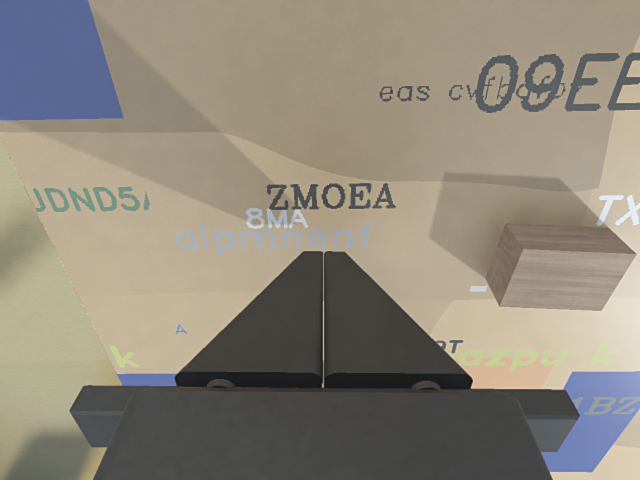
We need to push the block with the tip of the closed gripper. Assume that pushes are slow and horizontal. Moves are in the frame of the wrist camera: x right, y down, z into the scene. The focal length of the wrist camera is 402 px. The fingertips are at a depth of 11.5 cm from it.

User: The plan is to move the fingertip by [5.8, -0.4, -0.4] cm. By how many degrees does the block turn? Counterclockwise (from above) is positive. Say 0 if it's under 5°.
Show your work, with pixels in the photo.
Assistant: The push goes from [323, 260] to [533, 246].
In the photo, it goes mostly right.
The center of mass is at [553, 267]. Projected to the push's height, it's at [556, 271].
The push's line passes above the center of mass.
Pushing right, above the center of mass, turns it clockwise.
Answer: -19
